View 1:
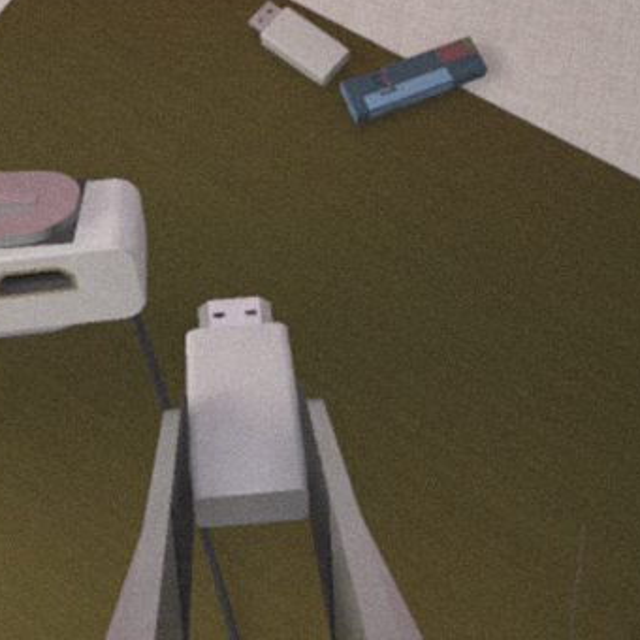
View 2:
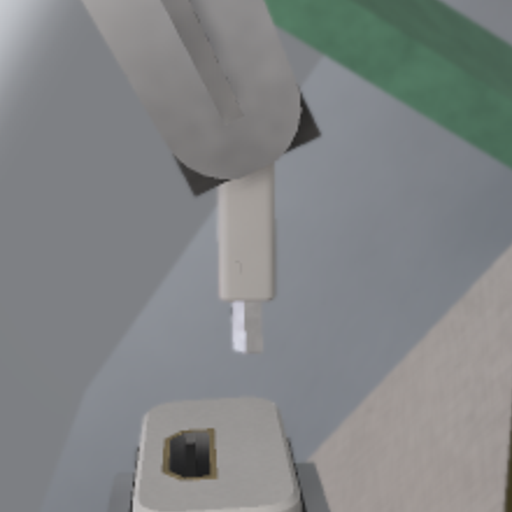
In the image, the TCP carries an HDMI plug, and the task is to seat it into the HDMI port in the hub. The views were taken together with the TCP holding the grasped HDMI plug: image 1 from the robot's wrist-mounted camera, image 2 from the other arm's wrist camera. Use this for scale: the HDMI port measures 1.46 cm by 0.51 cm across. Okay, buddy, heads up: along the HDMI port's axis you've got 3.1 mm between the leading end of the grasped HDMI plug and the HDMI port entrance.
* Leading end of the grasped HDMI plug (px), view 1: (234, 306)
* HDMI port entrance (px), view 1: (33, 282)
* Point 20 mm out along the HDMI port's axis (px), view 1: (20, 359)
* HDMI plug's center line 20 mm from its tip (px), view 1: (241, 386)
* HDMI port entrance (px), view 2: (189, 453)
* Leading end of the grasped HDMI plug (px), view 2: (246, 340)
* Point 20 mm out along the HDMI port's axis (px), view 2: (180, 299)
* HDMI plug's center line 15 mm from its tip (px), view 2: (245, 250)
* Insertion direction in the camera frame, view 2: [0.05, 0.99, 0.14]
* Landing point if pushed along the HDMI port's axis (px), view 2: (247, 359)
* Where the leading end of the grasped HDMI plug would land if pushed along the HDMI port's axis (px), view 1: (232, 295)
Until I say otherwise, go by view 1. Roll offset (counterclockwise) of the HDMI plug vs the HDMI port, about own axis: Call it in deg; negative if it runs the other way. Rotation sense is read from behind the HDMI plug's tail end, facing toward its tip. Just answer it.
-1
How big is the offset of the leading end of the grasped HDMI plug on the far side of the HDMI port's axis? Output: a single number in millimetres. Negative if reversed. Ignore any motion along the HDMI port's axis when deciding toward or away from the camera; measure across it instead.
3.5
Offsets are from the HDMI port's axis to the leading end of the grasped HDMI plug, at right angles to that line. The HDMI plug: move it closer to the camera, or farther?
Closer
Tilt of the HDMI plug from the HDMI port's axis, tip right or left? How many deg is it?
Right, 1 degree
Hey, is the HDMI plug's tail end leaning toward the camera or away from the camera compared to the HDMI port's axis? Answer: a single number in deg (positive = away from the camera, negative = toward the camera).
2
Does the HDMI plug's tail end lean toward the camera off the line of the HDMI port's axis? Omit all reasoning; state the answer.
No
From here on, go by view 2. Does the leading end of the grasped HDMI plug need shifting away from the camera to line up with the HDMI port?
No
